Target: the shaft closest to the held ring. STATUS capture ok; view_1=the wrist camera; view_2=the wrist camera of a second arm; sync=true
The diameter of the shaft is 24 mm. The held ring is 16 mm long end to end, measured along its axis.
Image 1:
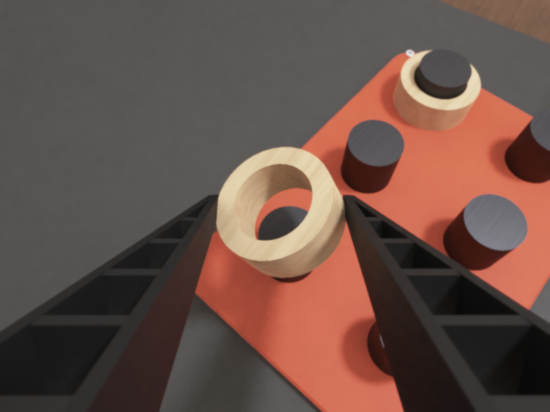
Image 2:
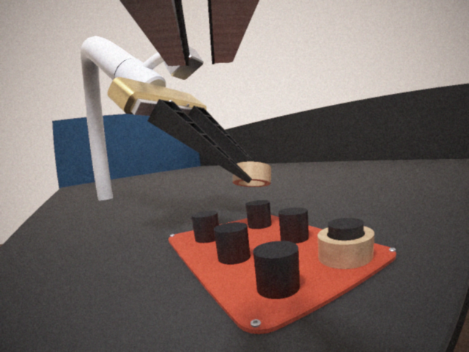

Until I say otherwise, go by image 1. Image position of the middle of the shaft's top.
(289, 234)

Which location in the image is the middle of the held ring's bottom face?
(290, 222)

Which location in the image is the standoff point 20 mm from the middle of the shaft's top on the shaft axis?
(290, 210)

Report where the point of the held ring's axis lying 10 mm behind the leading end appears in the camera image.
(279, 209)

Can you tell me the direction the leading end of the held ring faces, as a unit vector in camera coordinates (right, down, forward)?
[0.36, 0.43, 0.83]

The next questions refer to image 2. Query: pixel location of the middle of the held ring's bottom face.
(251, 183)

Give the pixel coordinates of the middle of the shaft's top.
(257, 202)

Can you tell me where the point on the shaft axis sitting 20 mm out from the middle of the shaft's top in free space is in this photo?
(255, 182)

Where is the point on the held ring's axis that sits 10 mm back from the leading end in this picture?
(251, 173)

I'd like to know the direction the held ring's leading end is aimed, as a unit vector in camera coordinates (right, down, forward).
[-0.04, 0.97, -0.23]

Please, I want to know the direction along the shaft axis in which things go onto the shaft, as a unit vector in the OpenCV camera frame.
[0.11, 0.99, 0.09]

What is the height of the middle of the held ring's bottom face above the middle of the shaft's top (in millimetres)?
19.4 mm

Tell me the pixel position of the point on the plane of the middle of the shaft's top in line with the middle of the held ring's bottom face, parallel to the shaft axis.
(253, 202)

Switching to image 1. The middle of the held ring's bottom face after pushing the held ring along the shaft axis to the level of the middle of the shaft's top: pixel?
(289, 244)

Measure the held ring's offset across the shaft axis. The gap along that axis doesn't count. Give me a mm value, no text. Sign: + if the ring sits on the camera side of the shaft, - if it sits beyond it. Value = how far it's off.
4.2

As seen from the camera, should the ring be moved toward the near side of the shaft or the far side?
far

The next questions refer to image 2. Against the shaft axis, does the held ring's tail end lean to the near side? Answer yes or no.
no

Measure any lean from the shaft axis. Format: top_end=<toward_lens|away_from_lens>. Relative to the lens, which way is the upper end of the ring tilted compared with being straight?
top_end=away_from_lens

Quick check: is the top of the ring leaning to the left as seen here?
No.

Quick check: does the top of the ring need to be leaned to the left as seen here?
Yes.

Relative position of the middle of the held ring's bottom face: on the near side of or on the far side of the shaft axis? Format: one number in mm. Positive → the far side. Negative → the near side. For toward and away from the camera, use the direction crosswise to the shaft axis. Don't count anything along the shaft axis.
1.6

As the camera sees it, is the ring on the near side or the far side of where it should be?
the far side
